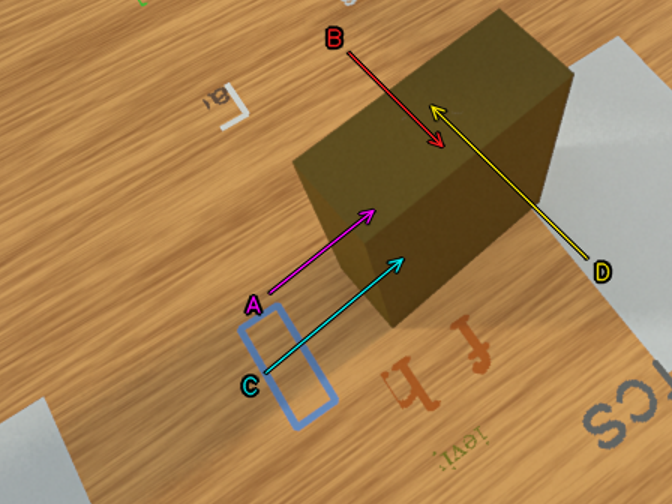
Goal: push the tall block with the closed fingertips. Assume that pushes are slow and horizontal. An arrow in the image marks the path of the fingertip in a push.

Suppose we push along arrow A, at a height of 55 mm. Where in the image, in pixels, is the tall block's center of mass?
[440, 186]

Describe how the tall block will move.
It slides along with almost no turn.
